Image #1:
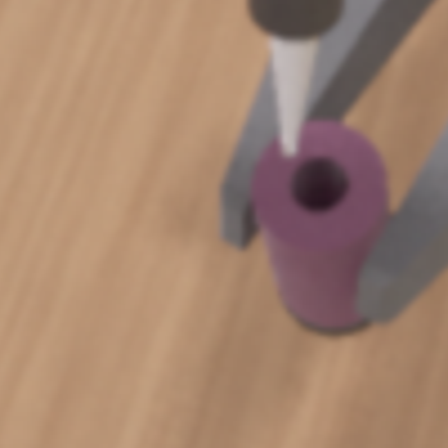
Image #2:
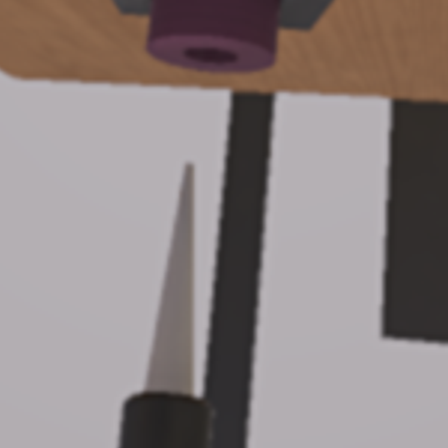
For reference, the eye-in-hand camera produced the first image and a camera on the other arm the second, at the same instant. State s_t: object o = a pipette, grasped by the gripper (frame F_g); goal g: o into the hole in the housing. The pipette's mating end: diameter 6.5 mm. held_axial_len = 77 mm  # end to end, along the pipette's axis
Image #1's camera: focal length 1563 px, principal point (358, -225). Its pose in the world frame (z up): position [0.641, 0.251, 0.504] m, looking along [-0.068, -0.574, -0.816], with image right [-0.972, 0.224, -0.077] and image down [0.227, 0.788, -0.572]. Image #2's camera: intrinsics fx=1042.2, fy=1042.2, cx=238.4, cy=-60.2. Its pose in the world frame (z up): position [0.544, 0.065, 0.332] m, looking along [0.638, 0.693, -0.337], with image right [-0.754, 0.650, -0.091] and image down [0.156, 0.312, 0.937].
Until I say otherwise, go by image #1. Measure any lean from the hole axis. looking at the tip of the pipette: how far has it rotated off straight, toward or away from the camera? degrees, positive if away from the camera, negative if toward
-7°
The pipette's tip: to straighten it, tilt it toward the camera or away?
Away, by 7°.
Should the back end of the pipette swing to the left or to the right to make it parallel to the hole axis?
left
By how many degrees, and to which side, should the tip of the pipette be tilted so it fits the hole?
8° to the right
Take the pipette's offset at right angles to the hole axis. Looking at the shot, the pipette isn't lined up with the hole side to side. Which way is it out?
Left
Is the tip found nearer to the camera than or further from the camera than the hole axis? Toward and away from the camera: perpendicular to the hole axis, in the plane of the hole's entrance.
nearer
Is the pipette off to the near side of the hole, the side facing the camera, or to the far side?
near
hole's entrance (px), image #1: (319, 184)
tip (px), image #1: (289, 151)
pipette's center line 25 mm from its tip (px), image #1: (294, 35)
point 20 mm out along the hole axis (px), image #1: (307, 122)
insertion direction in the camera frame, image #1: [0.06, 0.60, 0.80]
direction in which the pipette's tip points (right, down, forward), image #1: [-0.05, 0.71, 0.70]
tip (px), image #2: (189, 164)
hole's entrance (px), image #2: (210, 55)
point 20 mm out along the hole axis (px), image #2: (195, 197)
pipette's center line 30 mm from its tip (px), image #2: (168, 395)
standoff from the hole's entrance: 15.2 mm
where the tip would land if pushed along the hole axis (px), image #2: (200, 59)
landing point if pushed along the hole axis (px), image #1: (299, 196)
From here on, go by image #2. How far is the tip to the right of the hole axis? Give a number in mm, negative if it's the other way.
-1.4
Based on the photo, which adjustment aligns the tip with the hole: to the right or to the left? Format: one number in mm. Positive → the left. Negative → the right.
-1.4
